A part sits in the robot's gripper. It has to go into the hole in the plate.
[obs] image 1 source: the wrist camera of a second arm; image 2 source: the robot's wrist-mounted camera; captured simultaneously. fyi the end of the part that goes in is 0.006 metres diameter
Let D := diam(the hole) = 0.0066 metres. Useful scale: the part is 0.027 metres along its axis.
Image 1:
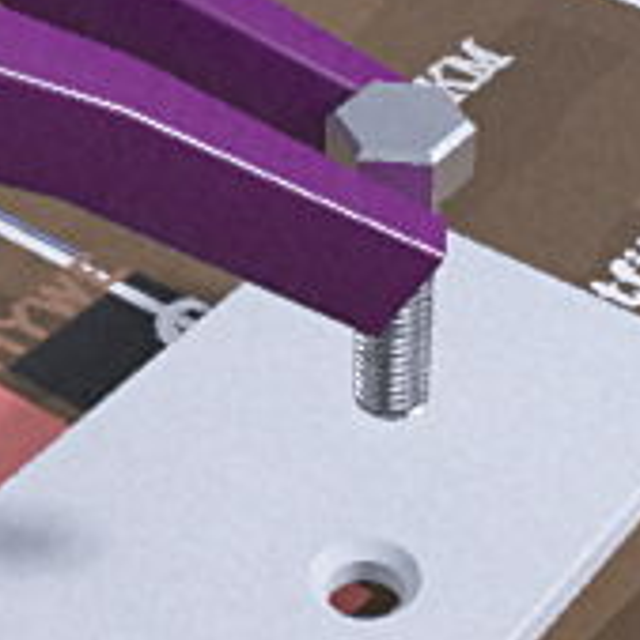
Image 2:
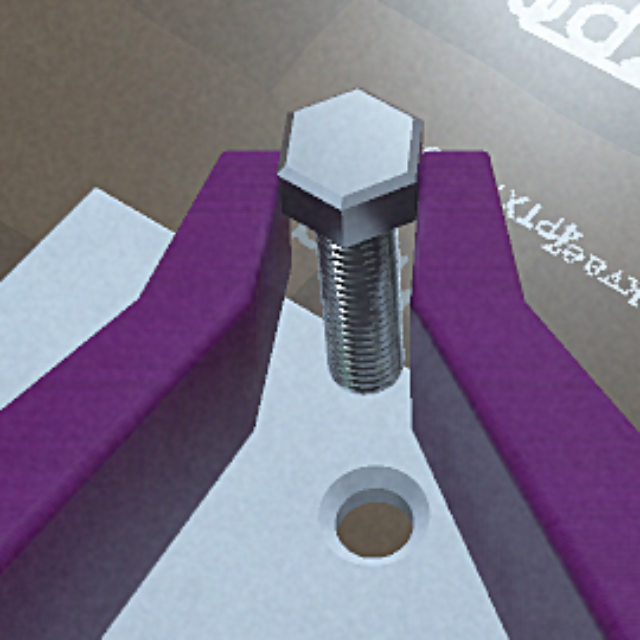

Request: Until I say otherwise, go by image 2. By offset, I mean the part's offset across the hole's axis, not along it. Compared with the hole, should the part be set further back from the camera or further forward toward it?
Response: Further forward
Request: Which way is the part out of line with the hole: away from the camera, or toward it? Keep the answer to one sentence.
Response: It is out of line away from the camera.
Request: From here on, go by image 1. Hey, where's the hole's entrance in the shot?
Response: (364, 578)
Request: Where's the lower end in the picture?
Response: (391, 397)
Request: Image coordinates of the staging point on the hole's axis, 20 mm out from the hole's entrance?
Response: (370, 398)
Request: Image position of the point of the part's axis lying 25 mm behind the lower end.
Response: (400, 141)
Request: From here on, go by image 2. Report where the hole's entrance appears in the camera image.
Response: (374, 514)
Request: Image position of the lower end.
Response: (366, 364)
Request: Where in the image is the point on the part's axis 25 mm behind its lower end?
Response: (351, 162)
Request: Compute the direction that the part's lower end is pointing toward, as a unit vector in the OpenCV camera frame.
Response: [0.00, 0.67, 0.74]
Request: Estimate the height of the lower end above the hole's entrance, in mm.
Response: 20 mm
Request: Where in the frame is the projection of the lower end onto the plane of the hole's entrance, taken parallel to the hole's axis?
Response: (375, 497)
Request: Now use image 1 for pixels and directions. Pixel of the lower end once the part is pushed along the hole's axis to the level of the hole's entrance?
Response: (384, 579)
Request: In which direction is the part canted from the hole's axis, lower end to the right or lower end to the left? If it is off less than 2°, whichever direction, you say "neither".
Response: neither
